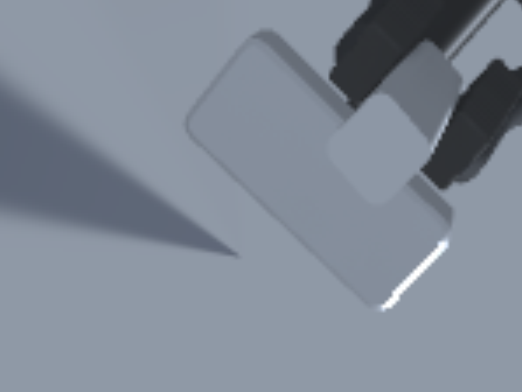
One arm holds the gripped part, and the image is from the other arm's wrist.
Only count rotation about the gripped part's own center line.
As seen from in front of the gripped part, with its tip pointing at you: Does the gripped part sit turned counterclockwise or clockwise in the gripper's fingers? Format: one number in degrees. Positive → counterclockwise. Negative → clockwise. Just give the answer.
-4
